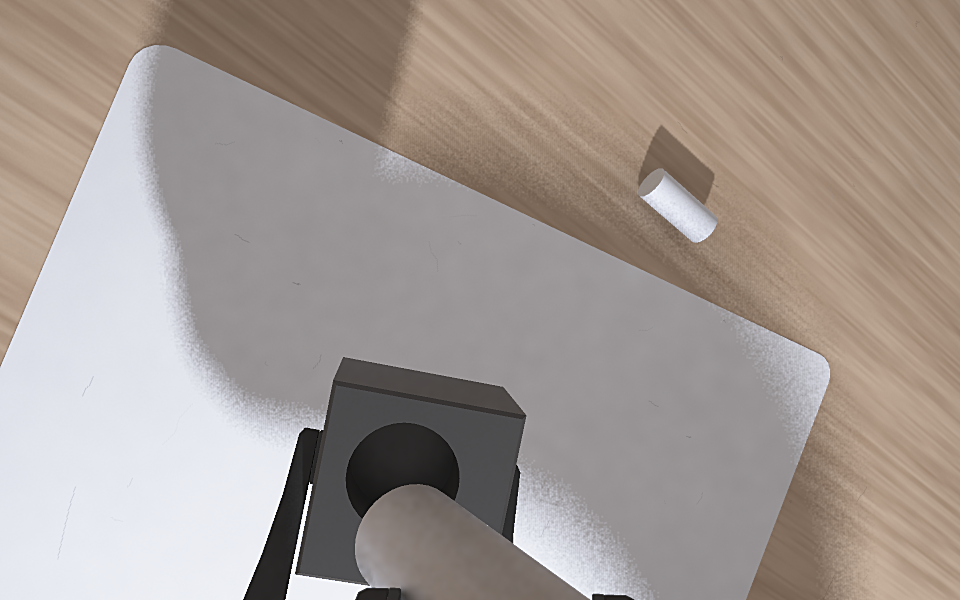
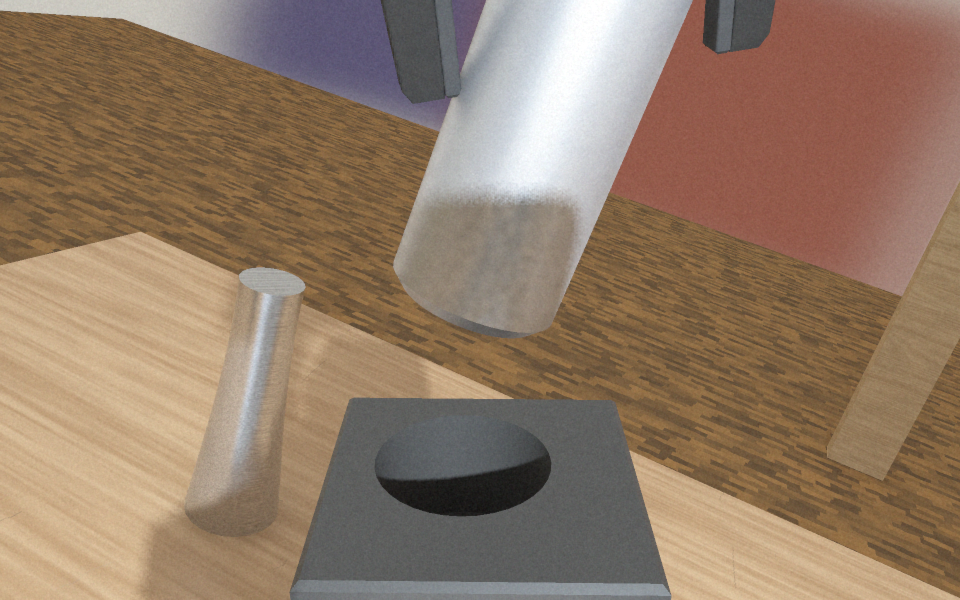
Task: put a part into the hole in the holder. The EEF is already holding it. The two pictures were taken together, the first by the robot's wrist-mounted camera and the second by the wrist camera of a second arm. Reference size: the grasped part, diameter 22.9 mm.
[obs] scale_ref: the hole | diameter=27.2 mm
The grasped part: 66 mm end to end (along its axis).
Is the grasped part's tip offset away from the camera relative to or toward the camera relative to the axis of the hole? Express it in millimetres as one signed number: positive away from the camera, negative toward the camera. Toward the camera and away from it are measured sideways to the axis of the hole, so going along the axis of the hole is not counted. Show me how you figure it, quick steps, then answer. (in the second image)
The second image: tip at (468, 303), hole at (463, 460)
The first image: tip at (405, 536), hole at (403, 478)
Let g be the gap along the axis, d the offset away from the second image's camera, and s the offset to the right in the second image
s ≈ 0.8 mm
In the second image it looks 21.1 mm out along the axis: 0.83 g + 0.56 d = 21.1
In the first image it looks 11.5 mm out along the axis: 0.27 g - 0.94 d + 0.22 s = 11.5
Solving: g = 28.1 mm, d = -4.0 mm
=> -4.0

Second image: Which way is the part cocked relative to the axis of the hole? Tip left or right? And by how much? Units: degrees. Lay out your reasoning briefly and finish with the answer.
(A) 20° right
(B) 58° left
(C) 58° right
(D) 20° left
Tip at (468, 303)
30 mm back along its center line: (552, 91)
If it were straight, that would be at (468, 77)
The difference has a component of 83.9 px right
At about 8.1 px/mm, that's 83.9 / 8.1 = 10.4 mm
Its back end leans asin(10.4 / 30) = 20° that way, so its tip points left
=> D

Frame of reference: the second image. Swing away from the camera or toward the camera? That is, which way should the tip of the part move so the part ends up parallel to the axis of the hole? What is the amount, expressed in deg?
Away, 2°

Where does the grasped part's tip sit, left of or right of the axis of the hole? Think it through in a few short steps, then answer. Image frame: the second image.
Tip at (468, 303), hole at (463, 460)
Gap along the axis ≈ 28.0 mm
Pushed straight in, it lands at (468, 475)
Its miss has a component of 5.1 px right
Scale that way ≈ 6.58 px/mm
Offset = 5.1 / 6.58 = 0.8 mm
=> Right
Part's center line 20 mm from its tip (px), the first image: (445, 573)
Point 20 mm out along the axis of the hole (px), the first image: (404, 505)
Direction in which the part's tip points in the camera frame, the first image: [-0.45, -0.08, 0.89]
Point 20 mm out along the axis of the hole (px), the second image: (463, 343)
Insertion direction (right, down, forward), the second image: [-0.01, 0.92, 0.39]
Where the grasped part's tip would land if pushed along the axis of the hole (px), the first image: (403, 495)

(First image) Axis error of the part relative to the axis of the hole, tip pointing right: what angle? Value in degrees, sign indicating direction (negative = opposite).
-20

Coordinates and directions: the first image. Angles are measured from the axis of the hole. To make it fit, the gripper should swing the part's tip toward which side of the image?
Right
